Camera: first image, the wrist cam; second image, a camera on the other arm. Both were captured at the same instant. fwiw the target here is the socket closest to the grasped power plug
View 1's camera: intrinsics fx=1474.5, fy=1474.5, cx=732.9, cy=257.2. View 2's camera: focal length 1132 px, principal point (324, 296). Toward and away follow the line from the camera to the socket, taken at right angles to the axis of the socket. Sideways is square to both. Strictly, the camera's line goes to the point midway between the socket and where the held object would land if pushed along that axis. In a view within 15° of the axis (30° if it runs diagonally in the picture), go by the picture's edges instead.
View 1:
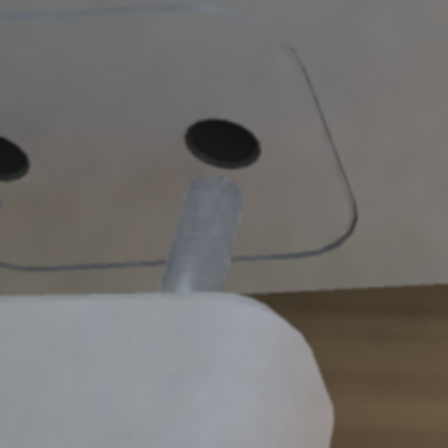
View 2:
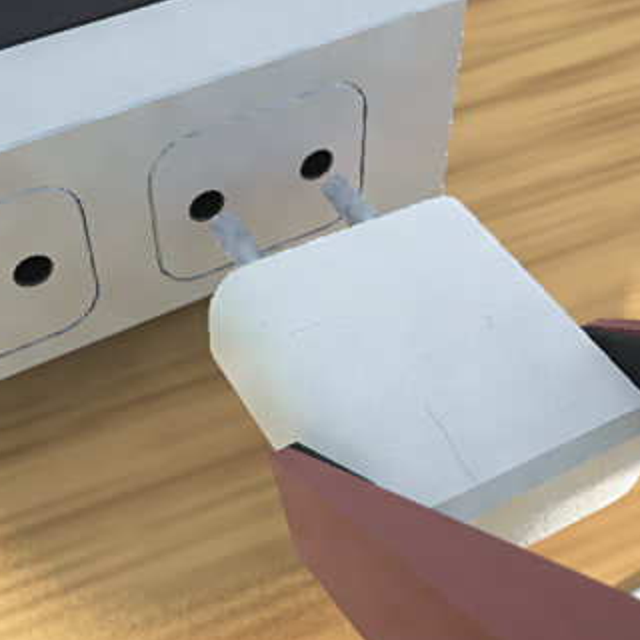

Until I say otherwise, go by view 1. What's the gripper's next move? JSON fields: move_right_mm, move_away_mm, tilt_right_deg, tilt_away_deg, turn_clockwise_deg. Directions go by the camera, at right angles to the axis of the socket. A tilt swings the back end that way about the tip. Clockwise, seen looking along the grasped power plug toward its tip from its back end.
{"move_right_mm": -0.3, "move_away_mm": 0.1, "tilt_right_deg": 0, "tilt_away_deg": 0, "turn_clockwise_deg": -3}
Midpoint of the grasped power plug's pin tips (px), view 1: (96, 192)
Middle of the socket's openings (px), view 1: (106, 150)
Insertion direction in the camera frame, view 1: [-0.02, -0.77, 0.63]
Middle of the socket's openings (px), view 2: (262, 185)
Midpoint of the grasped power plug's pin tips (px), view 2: (278, 202)
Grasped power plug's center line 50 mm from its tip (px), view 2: (469, 440)
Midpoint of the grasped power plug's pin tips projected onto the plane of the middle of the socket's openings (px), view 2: (264, 185)
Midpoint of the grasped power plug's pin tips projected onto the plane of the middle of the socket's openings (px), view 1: (110, 151)
